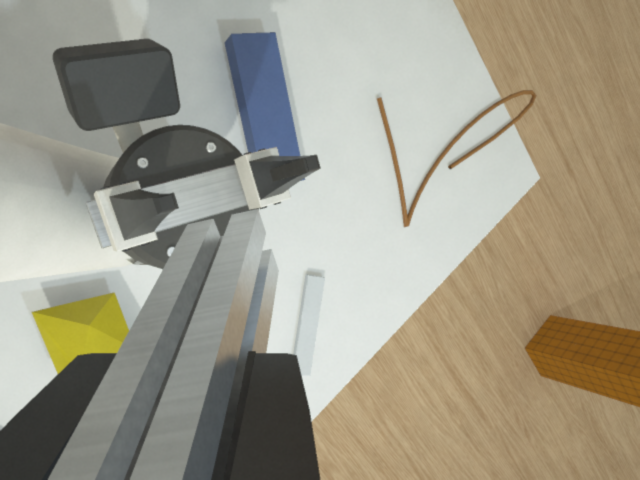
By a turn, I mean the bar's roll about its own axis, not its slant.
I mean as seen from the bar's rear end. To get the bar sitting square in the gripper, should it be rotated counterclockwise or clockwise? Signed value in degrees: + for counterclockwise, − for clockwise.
-14

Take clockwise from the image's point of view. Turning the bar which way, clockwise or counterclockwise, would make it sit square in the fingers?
clockwise

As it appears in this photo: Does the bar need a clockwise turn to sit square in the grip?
yes
